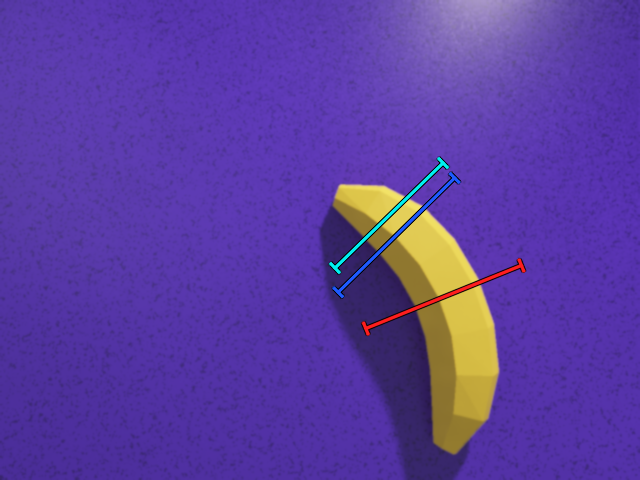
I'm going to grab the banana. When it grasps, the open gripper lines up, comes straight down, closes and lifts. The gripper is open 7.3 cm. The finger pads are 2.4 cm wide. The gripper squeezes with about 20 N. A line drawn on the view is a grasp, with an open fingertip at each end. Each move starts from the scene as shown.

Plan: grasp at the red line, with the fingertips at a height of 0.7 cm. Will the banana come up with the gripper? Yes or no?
Yes

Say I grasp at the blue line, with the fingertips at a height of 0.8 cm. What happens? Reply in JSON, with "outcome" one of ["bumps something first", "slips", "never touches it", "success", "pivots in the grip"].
{"outcome": "success"}

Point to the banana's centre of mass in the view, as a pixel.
(433, 297)
